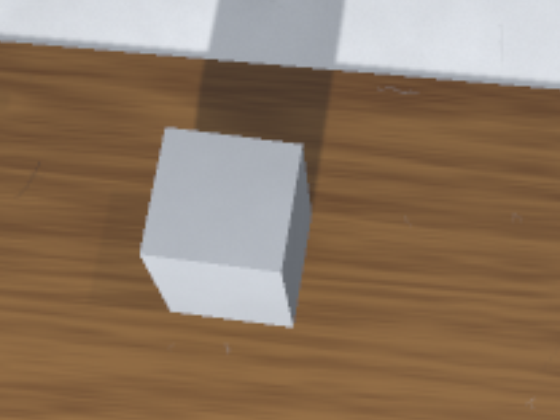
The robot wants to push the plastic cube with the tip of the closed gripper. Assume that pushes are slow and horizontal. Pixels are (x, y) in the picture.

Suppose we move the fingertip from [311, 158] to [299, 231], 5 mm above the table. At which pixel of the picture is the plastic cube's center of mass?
[232, 232]

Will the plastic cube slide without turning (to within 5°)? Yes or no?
No
